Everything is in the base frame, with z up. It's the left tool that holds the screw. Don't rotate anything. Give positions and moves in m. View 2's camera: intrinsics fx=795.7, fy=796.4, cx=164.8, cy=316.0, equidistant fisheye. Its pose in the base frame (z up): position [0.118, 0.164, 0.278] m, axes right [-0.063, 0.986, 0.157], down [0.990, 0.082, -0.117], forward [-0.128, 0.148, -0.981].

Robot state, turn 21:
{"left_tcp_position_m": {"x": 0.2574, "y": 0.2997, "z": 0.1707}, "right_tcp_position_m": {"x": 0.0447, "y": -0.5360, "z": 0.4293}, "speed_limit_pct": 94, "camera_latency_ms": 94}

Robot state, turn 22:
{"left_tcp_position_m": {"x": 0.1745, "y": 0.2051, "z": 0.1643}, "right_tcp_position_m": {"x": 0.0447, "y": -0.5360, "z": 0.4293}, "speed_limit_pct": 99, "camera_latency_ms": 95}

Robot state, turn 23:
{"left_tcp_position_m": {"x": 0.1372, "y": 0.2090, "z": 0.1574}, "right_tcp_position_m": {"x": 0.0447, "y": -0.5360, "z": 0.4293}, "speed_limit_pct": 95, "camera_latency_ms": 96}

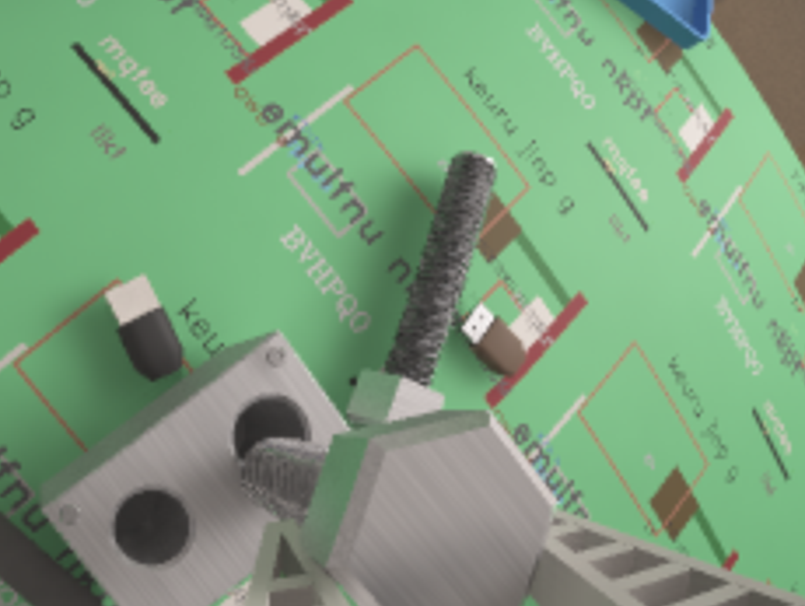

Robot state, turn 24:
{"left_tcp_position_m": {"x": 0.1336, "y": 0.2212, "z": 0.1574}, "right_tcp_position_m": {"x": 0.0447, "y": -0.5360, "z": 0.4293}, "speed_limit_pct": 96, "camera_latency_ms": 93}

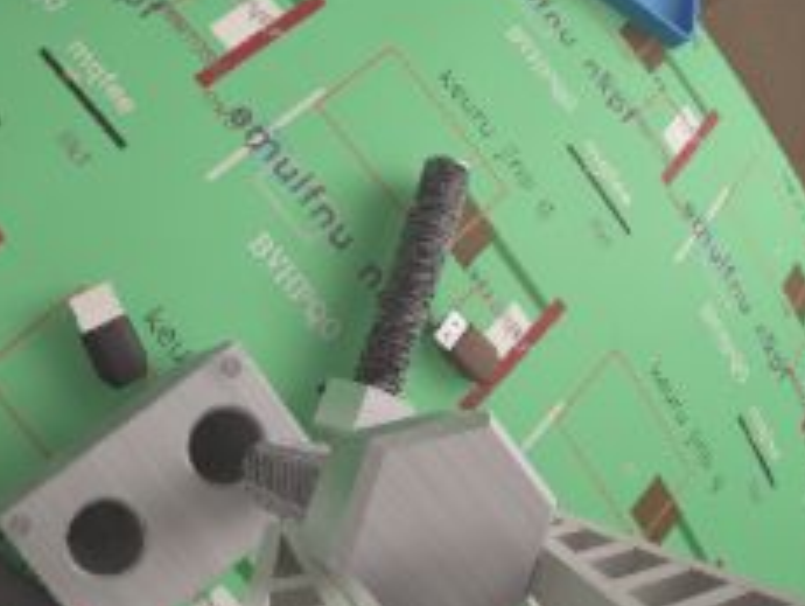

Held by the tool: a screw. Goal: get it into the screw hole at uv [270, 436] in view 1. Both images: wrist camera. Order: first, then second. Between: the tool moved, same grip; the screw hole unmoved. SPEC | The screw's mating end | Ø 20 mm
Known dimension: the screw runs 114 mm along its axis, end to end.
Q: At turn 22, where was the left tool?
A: {"x": 0.1745, "y": 0.2051, "z": 0.1643}
